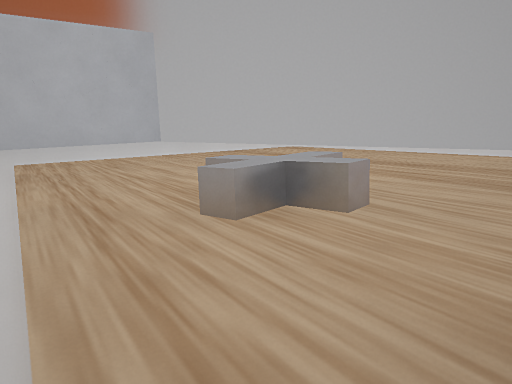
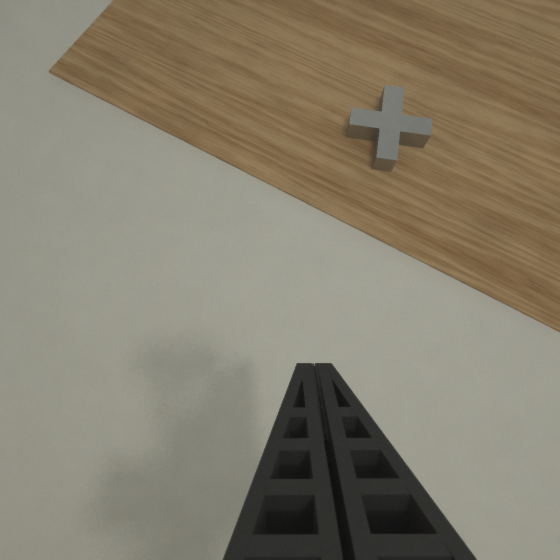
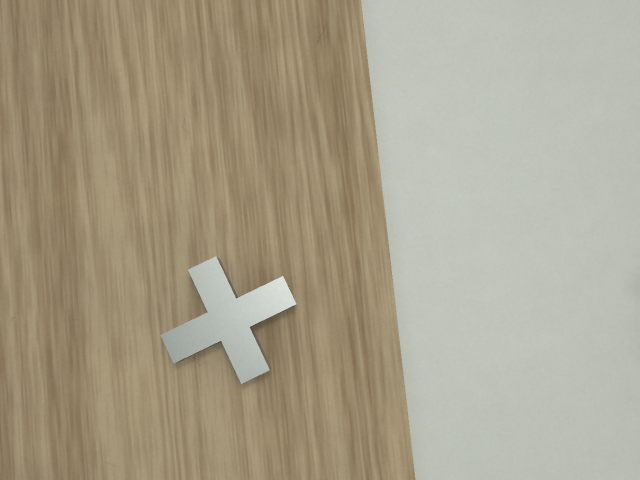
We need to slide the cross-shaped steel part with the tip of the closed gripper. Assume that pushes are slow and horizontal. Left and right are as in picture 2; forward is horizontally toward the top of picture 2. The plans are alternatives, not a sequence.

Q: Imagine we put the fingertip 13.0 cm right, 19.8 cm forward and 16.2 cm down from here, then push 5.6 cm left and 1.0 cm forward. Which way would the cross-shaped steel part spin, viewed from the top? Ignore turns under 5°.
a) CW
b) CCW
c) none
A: a

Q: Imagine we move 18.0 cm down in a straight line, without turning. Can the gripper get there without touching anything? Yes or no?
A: No

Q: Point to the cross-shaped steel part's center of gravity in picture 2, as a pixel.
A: (387, 128)

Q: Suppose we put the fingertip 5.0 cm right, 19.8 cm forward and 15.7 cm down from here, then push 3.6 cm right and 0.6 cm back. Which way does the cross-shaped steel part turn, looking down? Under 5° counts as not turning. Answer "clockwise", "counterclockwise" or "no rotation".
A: counterclockwise

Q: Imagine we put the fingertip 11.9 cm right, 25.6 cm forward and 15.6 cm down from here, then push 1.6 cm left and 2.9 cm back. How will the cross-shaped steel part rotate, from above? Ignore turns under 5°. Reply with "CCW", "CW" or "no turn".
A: CW

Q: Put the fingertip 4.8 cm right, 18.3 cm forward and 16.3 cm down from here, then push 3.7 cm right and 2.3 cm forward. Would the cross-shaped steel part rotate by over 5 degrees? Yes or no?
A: Yes

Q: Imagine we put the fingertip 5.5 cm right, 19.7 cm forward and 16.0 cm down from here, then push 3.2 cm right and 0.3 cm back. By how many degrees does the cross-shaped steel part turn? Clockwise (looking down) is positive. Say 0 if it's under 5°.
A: -22
